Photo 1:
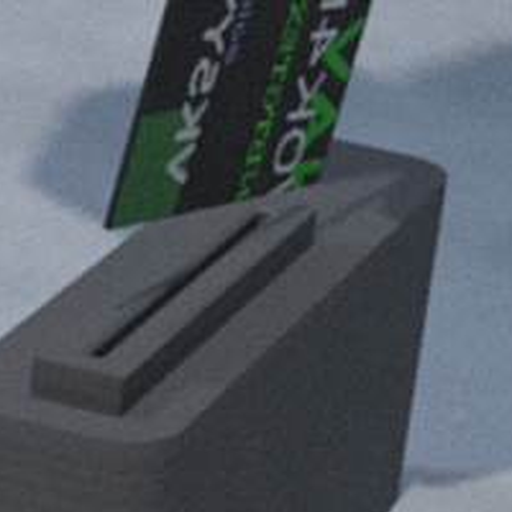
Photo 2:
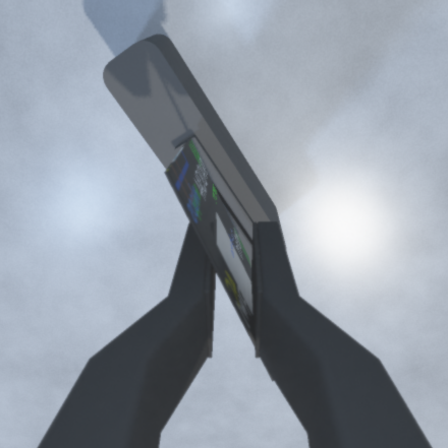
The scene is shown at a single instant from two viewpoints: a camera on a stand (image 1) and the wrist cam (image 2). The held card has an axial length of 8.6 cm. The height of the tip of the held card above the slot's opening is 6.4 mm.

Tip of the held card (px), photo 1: [216, 205]
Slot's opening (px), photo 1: [184, 277]
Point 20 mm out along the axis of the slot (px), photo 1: [207, 96]
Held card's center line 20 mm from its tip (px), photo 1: [268, 25]
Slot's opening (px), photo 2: [227, 206]
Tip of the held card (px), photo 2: [219, 200]
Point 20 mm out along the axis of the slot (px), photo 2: [227, 227]
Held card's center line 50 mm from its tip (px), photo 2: [221, 236]
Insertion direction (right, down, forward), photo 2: [0.00, -0.47, 0.88]
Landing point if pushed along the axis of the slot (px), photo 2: [220, 194]
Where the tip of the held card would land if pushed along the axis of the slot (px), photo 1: [209, 261]
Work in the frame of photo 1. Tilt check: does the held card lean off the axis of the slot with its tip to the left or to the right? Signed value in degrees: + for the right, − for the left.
-9
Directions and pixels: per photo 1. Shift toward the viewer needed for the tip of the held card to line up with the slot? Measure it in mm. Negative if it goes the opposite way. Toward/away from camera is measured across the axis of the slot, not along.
5.8
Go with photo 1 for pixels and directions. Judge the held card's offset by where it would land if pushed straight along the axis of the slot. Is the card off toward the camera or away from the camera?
away from the camera
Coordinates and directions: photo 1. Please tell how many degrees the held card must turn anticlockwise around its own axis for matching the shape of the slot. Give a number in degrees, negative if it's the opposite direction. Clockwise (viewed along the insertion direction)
7
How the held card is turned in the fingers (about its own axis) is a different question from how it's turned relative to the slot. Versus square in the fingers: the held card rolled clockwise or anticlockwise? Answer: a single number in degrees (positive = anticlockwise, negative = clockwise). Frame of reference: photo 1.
25
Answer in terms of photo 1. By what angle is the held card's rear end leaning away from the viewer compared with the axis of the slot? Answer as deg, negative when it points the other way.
6
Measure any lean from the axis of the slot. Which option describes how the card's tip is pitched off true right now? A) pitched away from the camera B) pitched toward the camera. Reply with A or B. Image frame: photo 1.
B
